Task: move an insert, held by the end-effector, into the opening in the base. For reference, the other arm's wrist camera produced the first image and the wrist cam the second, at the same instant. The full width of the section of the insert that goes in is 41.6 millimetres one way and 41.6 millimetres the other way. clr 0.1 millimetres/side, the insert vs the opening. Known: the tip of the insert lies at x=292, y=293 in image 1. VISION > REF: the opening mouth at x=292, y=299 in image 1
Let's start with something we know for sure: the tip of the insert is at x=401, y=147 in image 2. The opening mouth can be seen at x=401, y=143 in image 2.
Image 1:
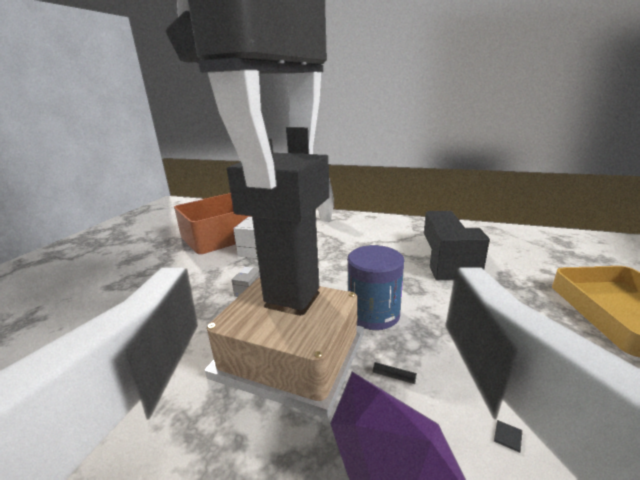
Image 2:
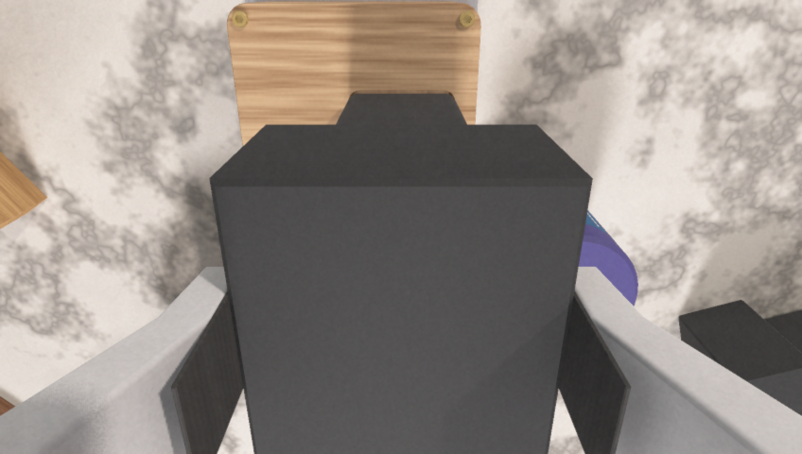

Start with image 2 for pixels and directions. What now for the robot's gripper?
It's lined up and straight, so push it straight in.
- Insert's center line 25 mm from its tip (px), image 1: x=289, y=270
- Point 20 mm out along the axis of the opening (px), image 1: x=290, y=280
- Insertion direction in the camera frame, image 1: [0.04, 0.91, 0.42]
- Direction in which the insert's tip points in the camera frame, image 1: [0.04, 0.90, 0.42]
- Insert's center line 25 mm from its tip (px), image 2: x=401, y=166
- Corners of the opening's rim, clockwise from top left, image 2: x=347, y=90, x=455, y=90, x=451, y=191, x=351, y=191
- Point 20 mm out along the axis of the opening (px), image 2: x=401, y=157
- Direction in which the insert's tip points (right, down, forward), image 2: [0.00, -0.41, 0.91]
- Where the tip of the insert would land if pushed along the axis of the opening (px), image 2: x=401, y=143
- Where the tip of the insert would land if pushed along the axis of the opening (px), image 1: x=292, y=299
